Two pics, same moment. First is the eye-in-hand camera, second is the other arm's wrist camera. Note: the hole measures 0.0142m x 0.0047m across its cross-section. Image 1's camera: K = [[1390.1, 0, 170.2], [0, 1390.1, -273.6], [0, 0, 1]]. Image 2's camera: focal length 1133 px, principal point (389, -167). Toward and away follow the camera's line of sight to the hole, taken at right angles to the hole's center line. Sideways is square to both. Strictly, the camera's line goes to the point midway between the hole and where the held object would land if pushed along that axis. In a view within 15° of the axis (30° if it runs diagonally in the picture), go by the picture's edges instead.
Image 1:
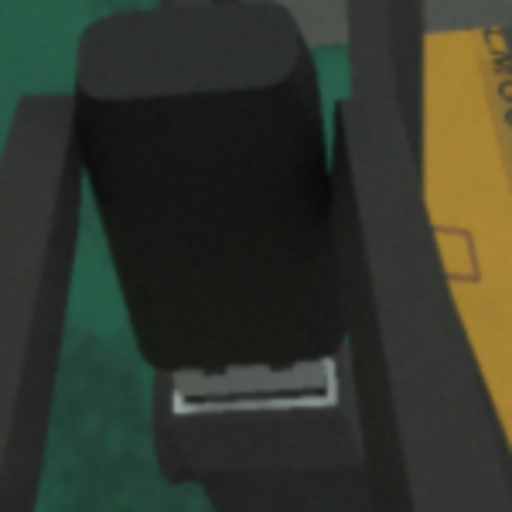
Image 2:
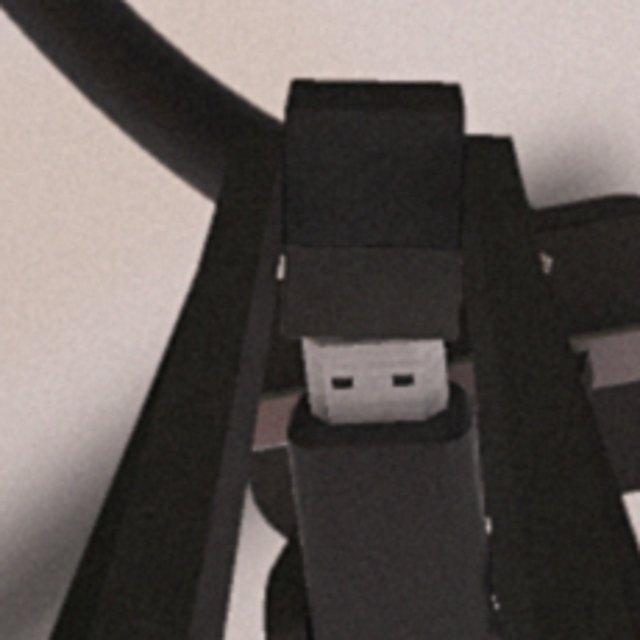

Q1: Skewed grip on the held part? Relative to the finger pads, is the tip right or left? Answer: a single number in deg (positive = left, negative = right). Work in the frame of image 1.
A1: -7

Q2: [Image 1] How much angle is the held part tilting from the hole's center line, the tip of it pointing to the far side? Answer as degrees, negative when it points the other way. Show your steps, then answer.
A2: Tip at (251, 369)
30 mm back along its center line: (213, 182)
If it were straight, that would be at (167, 185)
The difference has a component of 16.6 px to the near side
At about 9.9 px/mm, that's 16.6 / 9.9 = 1.7 mm
Its rear end leans asin(1.7 / 30) = 3° that way, so its tip points to the far side
Answer: +3

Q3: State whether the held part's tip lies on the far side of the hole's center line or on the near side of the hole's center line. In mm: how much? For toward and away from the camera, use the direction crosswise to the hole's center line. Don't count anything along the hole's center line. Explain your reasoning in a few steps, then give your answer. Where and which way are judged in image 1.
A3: Image 1: tip at (251, 369), hole at (254, 376)
Image 2: tip at (370, 329), hole at (370, 318)
Let g be the gap along the axis, d the offset away from image 1's camera, and s the offset to the right in image 1
s ≈ 0.0 mm
In image 1 it looks 0.7 mm out along the axis: 0.51 g + 0.86 d = 0.7
In image 2 it looks 1.1 mm out along the axis: 0.85 g + 0.48 d + 0.23 s = 1.1
Solving: g = 1.3 mm, d = 0.1 mm
Answer: 0.1 mm to the far side

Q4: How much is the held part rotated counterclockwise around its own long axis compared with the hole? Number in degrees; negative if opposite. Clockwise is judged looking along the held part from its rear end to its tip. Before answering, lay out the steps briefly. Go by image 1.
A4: Across its tip, its midline runs from (179, 375) to (324, 364)
Matched to the hole, that would run from (179, 369) to (325, 370)
So it's rolled about 5° counterclockwise
Answer: +5

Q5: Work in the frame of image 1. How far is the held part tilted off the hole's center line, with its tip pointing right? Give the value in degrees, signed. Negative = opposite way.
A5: -7

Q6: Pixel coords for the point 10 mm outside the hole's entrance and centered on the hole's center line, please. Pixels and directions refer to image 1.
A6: (229, 321)

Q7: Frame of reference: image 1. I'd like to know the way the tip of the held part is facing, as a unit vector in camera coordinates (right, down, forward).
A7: [0.14, 0.79, 0.59]

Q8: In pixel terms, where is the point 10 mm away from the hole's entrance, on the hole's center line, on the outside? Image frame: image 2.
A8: (368, 407)

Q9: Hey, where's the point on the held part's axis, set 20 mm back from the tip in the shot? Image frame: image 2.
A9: (391, 504)

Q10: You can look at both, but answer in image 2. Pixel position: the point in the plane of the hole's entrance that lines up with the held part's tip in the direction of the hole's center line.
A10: (370, 318)

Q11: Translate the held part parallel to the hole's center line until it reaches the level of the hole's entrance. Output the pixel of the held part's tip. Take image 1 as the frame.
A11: (254, 376)

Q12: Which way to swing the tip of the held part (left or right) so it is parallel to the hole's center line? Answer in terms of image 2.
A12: right

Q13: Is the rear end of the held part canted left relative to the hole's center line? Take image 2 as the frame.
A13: no

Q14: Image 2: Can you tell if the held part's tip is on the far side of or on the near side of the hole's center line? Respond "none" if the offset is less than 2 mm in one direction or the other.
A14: none

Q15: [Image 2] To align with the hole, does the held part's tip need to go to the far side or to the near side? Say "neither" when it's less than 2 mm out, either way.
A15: neither
